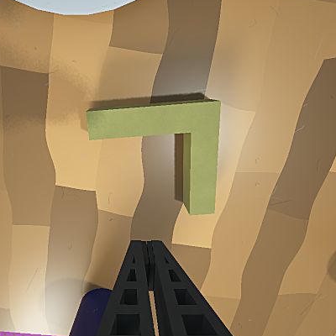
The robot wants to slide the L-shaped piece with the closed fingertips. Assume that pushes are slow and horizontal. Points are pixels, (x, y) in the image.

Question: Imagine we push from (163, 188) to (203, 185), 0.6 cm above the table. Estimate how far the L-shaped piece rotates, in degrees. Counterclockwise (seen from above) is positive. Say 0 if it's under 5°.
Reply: 22

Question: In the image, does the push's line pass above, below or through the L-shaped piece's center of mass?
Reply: Below it

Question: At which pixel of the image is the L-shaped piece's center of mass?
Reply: (172, 141)

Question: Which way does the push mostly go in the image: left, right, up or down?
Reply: right
